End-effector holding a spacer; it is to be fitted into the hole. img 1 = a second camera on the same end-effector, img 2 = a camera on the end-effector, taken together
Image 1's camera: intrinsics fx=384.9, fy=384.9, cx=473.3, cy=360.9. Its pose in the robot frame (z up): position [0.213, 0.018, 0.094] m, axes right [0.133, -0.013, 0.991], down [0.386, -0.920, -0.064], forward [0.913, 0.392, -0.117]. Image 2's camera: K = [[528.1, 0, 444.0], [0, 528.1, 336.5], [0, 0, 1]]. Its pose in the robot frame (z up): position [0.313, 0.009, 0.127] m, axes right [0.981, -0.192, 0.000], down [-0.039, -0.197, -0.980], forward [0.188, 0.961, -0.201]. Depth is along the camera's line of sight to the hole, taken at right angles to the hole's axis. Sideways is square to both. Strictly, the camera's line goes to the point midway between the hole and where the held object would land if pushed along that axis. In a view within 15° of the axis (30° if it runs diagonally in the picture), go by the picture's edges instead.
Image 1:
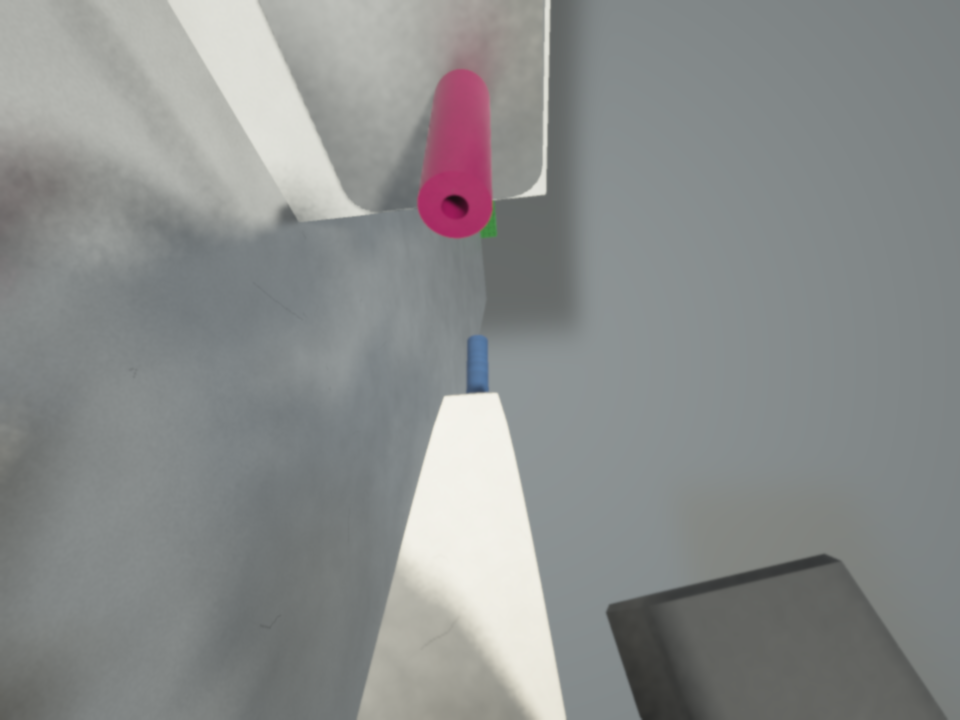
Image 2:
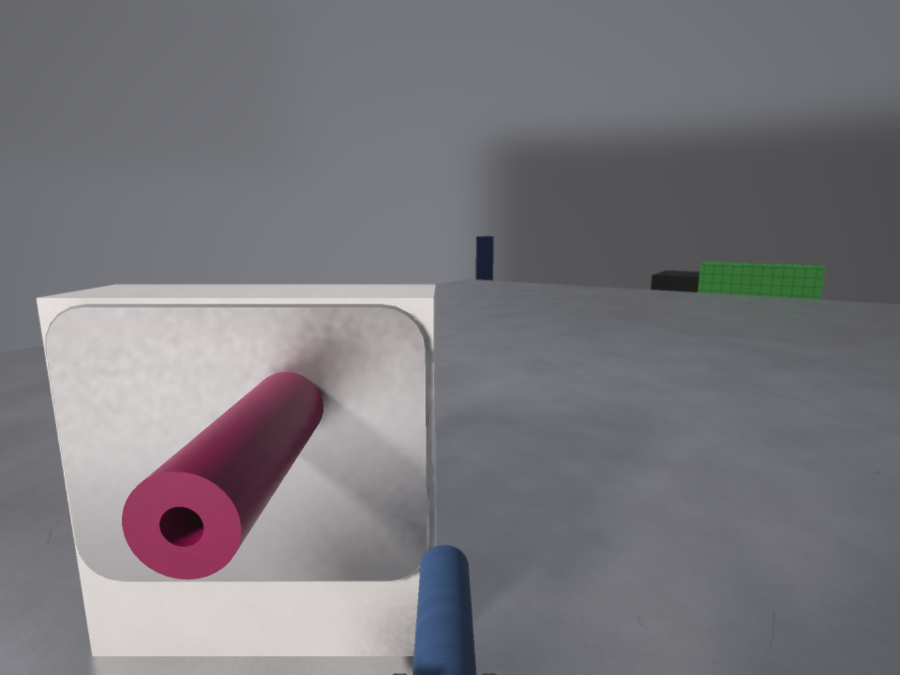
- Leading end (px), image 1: x=477, y=341
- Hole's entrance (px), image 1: x=455, y=207
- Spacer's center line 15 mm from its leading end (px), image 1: x=477, y=380
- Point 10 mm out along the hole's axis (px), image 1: x=453, y=232
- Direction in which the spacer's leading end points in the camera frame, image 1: [0.00, -0.83, 0.56]
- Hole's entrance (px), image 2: x=181, y=526
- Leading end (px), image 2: x=444, y=566
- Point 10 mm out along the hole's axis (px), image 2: x=147, y=566
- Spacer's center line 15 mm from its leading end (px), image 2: x=444, y=650
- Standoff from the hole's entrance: 11 mm
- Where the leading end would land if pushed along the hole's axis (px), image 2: x=444, y=524
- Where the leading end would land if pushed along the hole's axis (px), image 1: x=477, y=315

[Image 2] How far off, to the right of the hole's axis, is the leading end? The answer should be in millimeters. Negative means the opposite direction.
38

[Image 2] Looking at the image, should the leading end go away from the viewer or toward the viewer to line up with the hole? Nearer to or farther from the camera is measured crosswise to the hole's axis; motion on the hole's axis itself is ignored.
Away

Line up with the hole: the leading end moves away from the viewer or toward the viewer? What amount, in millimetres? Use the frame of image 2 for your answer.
Away, 18 mm
